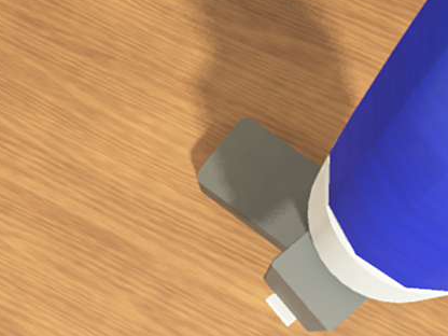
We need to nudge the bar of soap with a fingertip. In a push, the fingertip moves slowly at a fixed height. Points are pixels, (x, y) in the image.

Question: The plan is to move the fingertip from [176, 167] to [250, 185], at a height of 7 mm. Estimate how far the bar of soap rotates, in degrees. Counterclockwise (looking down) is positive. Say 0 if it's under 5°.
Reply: 0
